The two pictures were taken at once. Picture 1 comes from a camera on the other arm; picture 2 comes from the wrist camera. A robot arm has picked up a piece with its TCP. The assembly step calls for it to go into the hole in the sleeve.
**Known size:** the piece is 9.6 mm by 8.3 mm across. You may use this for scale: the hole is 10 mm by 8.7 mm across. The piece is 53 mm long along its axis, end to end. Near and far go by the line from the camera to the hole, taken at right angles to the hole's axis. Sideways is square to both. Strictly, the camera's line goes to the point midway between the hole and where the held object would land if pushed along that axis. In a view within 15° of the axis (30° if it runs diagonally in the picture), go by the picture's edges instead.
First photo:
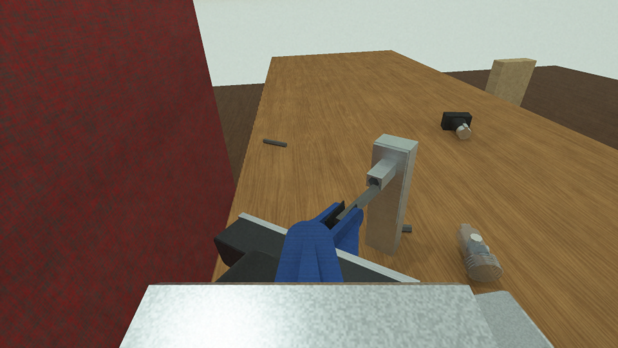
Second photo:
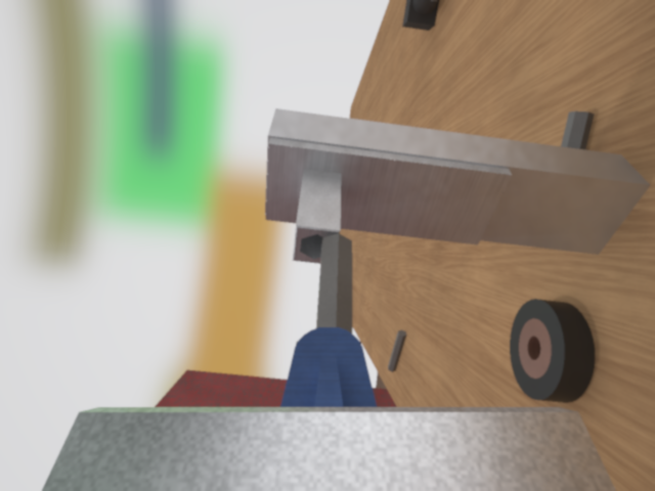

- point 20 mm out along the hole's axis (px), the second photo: (311, 299)

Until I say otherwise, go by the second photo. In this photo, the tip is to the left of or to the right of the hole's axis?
right

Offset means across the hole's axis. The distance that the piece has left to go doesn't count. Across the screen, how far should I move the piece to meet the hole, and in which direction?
6.1 mm to the left
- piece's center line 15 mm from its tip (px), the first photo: (365, 198)
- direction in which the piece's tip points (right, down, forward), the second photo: [0.04, -0.70, 0.71]
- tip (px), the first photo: (375, 189)
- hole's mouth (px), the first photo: (373, 182)
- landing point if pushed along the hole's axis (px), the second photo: (336, 244)
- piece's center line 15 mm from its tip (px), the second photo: (335, 286)
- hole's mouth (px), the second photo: (315, 247)
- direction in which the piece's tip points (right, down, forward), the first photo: [0.65, -0.43, 0.63]

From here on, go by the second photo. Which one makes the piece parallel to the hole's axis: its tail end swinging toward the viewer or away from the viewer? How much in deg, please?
3° toward
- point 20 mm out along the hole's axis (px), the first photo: (362, 194)
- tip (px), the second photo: (336, 245)
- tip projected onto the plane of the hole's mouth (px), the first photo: (375, 189)
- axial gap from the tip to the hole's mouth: 0.4 mm

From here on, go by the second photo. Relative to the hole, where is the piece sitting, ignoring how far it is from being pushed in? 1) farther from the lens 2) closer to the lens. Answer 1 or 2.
2

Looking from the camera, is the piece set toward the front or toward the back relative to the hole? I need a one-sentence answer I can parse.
It is set toward the front.
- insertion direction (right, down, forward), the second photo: [0.03, -0.66, 0.75]
